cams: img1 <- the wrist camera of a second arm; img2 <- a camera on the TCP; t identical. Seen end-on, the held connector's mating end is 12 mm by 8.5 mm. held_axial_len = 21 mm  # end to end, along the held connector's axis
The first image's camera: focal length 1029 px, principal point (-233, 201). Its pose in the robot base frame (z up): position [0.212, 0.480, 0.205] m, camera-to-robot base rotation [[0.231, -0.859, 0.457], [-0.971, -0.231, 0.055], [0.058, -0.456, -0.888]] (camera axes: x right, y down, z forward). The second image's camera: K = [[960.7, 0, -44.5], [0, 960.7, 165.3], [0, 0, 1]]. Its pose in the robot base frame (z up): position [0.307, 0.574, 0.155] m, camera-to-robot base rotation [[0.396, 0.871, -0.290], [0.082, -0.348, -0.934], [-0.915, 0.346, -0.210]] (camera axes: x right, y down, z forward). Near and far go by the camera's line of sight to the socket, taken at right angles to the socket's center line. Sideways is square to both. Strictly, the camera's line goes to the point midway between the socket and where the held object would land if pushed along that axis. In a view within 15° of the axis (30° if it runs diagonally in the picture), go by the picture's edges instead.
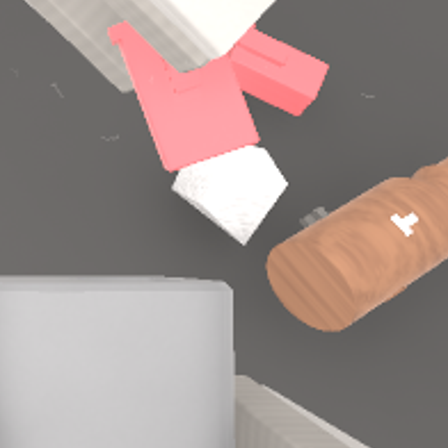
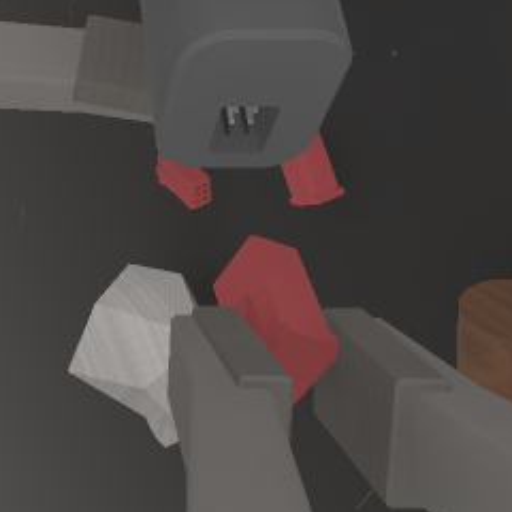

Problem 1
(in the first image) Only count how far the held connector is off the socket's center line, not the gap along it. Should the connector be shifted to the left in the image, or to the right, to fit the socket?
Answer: It should be shifted to the left.

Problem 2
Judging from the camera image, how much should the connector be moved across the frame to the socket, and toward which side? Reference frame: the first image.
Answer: 11.2 mm toward the left

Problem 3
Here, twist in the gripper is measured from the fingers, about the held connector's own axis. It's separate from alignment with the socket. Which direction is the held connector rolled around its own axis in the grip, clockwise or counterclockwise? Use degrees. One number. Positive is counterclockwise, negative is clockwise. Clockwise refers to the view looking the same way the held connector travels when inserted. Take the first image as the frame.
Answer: -22

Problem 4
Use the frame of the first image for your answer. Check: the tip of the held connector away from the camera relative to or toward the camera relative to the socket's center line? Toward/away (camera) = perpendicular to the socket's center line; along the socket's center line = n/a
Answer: away

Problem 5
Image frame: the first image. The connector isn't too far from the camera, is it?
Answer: Yes, it is.

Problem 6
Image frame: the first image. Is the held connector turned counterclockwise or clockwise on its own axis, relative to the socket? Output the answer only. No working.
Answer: clockwise

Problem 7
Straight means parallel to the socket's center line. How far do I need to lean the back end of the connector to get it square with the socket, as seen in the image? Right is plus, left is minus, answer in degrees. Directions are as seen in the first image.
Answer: 18°

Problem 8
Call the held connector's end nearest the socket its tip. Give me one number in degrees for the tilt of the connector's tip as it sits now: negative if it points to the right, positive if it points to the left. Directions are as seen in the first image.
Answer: -18°

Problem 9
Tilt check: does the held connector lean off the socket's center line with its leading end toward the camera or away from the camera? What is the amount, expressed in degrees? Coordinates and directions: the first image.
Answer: away, 8°

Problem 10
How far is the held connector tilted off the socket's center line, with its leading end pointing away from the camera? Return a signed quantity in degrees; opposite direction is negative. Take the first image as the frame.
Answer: 8
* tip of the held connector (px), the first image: (210, 156)
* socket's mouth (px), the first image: (123, 279)
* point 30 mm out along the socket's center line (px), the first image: (121, 57)
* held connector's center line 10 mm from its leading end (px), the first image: (185, 88)
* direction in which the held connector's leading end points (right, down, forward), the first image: [0.34, 0.94, -0.03]
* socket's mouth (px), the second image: (242, 130)
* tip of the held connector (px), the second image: (254, 267)
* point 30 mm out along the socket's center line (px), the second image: (273, 306)
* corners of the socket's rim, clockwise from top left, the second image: (222, 106), (281, 106), (261, 153), (206, 152)
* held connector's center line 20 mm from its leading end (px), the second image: (287, 363)
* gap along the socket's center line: 16.8 mm
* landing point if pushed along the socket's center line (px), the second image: (239, 178)
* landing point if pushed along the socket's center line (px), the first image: (212, 278)

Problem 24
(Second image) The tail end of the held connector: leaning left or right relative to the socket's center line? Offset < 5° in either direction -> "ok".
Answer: right

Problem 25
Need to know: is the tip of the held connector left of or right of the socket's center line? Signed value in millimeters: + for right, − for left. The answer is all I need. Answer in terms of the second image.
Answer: -1.8

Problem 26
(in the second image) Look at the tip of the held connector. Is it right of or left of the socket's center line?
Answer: left

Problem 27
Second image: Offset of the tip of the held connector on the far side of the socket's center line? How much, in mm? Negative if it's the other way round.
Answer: 13.6

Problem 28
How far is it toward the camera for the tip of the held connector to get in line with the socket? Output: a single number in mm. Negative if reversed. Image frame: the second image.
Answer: 13.6
